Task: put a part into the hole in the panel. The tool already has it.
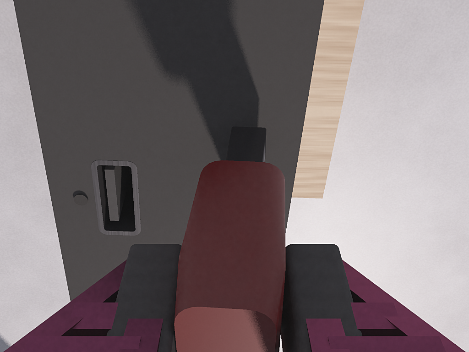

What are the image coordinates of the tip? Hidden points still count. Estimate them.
[248, 165]
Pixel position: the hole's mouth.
[117, 199]
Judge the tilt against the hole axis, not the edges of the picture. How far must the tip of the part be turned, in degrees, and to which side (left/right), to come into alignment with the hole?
6 degrees, left
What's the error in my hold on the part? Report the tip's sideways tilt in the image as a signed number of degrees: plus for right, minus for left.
6°
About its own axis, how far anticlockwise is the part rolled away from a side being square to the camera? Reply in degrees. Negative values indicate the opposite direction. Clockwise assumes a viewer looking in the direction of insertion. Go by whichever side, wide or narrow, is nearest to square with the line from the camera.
+5
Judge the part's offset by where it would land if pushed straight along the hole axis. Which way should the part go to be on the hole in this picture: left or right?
left
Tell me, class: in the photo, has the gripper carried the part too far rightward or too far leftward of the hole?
It has carried it too far rightward.
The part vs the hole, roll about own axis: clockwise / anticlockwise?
anticlockwise
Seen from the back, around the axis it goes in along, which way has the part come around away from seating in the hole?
Counterclockwise
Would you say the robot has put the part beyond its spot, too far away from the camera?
No
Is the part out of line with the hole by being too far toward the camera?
Yes
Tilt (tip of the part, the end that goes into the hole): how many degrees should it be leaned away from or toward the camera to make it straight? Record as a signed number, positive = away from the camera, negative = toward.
-2°
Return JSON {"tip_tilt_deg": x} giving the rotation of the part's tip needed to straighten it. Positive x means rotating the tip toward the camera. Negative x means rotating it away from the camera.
{"tip_tilt_deg": 2}
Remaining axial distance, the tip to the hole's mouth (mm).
2.3 mm
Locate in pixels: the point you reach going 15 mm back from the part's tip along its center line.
[240, 237]
